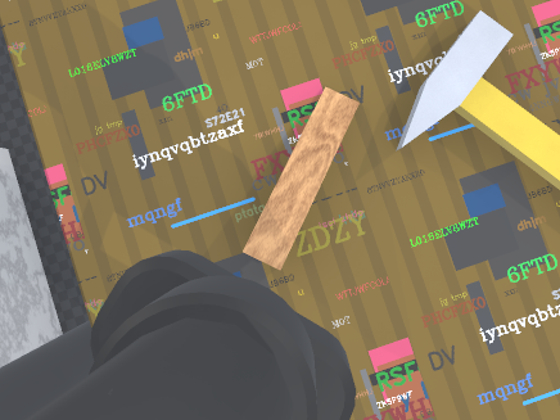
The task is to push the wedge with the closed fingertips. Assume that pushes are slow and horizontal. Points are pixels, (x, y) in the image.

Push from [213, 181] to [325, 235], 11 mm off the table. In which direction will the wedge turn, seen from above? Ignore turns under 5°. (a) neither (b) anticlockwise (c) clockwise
b
